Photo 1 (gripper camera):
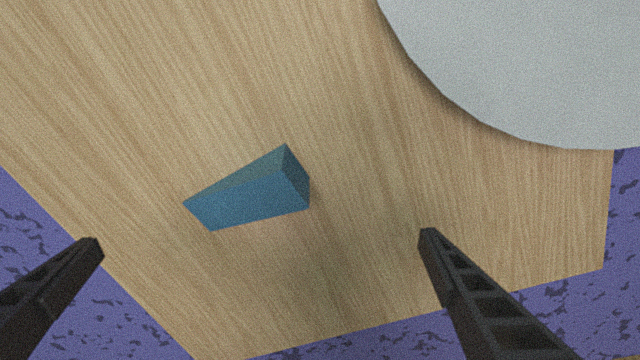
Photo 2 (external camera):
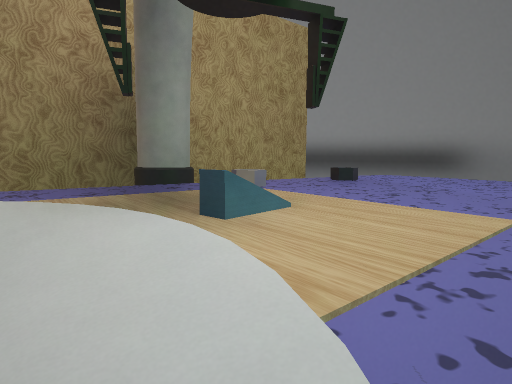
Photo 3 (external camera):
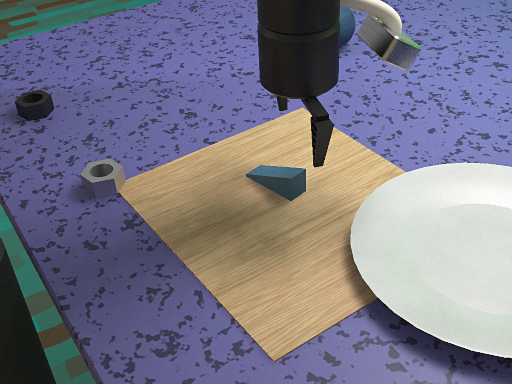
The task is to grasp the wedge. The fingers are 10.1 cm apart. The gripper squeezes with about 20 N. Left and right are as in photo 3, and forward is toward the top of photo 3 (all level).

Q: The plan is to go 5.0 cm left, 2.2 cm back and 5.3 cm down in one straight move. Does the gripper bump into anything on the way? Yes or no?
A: No
